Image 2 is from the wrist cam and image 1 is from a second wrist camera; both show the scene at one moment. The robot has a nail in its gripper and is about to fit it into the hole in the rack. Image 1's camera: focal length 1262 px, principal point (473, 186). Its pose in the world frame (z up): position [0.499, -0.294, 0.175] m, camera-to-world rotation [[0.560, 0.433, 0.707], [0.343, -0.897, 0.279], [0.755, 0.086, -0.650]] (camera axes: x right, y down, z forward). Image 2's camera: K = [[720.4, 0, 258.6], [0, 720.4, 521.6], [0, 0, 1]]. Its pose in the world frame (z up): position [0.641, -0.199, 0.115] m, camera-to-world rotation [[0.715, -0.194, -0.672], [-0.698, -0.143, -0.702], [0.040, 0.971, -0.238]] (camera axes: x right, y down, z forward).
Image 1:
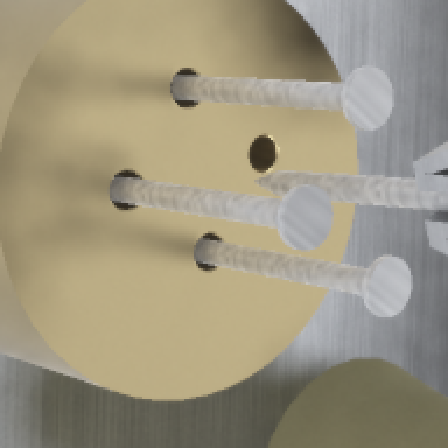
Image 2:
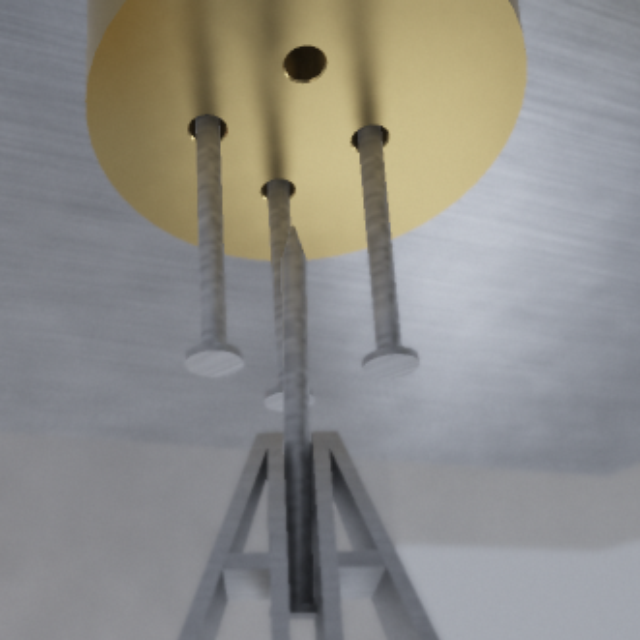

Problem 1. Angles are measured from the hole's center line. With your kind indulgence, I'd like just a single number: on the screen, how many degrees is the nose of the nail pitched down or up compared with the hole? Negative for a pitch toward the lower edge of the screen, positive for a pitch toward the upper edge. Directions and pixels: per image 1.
-2°
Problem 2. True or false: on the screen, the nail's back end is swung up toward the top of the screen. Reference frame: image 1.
True
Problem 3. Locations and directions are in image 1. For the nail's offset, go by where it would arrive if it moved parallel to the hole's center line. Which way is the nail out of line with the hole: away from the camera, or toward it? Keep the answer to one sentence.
It is out of line toward the camera.
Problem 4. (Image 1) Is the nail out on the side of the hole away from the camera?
No
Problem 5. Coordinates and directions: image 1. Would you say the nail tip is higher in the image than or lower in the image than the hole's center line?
Lower
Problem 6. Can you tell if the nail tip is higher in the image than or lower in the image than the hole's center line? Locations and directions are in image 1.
Lower
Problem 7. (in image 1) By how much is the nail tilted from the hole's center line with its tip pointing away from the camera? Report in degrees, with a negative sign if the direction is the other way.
1
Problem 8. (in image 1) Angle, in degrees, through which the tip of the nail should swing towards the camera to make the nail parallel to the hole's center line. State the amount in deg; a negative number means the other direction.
1
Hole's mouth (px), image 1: (264, 153)
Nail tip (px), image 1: (255, 181)
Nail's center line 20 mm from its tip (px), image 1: (373, 190)
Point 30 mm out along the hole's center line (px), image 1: (430, 171)
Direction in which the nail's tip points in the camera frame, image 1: [-0.75, -0.05, 0.66]
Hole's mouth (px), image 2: (304, 65)
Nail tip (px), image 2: (293, 226)
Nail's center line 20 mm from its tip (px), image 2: (295, 372)
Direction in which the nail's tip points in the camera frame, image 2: [0.00, -0.97, 0.24]
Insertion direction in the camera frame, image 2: [-0.04, -0.97, 0.24]
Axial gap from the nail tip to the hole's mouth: 12.7 mm
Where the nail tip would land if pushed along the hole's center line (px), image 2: (288, 142)
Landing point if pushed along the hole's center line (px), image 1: (191, 172)
